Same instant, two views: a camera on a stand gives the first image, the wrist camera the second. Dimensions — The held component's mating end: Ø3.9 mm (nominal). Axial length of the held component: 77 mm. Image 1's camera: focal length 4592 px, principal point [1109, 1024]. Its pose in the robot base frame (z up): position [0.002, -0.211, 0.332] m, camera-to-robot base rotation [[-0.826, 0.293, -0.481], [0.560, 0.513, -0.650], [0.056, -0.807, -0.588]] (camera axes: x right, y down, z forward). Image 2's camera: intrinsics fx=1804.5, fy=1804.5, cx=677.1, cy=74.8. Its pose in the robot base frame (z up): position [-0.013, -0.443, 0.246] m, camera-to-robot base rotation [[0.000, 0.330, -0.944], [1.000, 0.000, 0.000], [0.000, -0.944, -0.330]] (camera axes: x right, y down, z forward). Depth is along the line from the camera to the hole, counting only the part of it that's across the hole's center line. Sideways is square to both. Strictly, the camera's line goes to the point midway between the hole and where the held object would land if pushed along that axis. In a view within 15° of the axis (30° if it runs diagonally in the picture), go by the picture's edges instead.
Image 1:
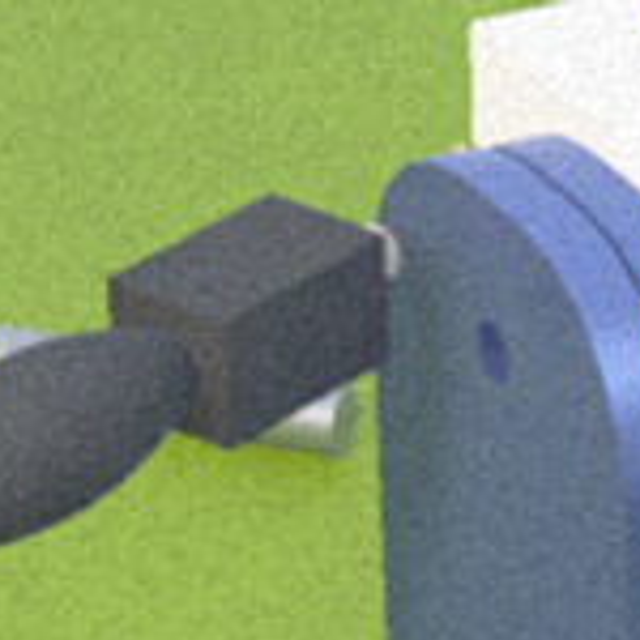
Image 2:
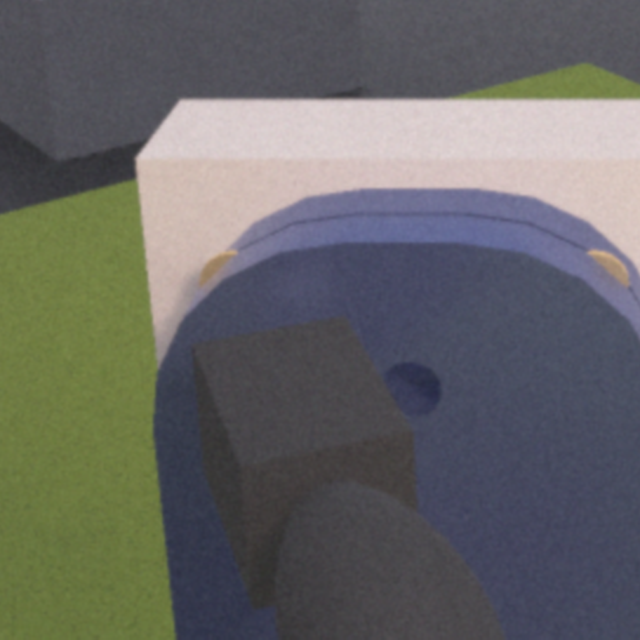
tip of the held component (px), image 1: [378, 250]
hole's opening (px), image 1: [493, 352]
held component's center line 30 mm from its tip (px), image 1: [77, 414]
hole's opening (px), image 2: [410, 389]
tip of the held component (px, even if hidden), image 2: [259, 360]
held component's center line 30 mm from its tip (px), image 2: [371, 601]
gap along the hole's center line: 4 mm
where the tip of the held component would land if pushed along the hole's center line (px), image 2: [270, 336]
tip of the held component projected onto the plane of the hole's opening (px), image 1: [425, 239]
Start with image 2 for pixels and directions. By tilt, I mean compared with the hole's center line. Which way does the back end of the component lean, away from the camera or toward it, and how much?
Toward the camera, 9 degrees.
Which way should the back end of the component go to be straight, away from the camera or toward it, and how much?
Away from the camera, 9 degrees.
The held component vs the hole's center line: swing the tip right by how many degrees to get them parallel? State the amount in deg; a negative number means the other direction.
22
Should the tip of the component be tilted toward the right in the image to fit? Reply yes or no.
yes
